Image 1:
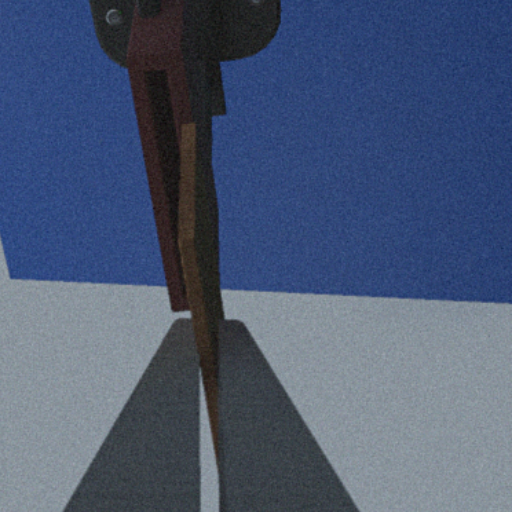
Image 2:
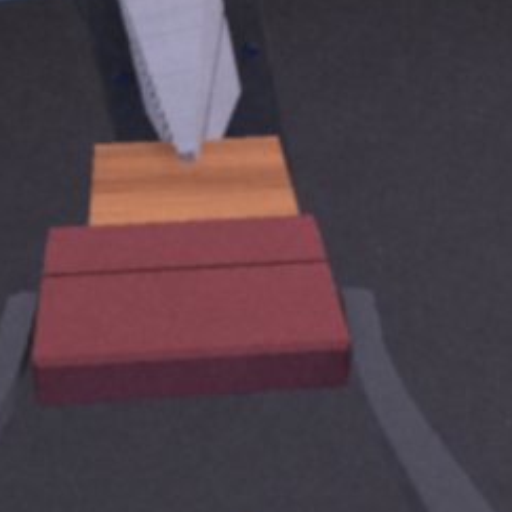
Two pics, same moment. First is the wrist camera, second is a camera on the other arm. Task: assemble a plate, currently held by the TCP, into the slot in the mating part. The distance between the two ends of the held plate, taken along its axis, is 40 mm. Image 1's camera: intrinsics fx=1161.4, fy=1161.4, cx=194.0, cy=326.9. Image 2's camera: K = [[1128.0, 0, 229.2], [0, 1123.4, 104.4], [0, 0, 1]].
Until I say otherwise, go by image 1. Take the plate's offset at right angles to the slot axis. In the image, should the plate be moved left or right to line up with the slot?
Left

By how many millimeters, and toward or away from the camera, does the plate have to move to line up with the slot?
2.2 mm toward the camera.

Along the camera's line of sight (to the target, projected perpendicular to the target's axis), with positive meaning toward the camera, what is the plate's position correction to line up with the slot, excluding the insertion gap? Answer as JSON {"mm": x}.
{"mm": 2.2}

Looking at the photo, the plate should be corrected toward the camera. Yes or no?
Yes

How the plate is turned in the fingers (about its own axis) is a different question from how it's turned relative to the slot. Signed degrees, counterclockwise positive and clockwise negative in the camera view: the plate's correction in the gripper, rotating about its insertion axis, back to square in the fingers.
-10°

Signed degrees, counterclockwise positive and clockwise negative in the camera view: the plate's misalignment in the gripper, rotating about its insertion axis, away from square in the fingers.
10°

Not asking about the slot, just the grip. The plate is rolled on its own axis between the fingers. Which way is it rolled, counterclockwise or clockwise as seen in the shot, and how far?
Counterclockwise, 10°
